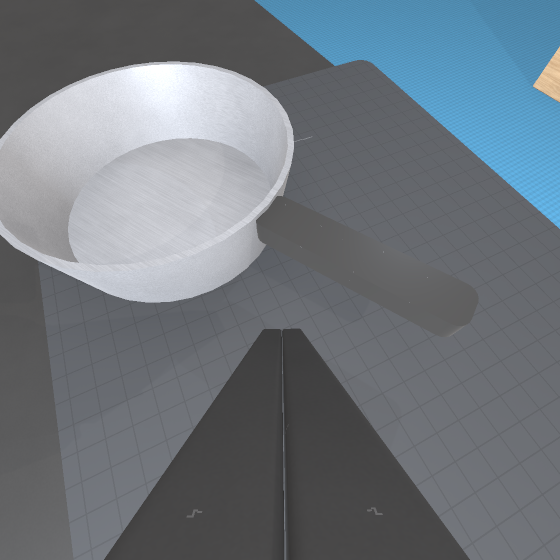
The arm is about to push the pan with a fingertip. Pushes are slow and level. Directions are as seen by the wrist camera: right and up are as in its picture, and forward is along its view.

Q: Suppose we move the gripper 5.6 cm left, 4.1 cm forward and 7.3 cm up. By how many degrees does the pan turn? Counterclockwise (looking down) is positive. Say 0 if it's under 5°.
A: 0
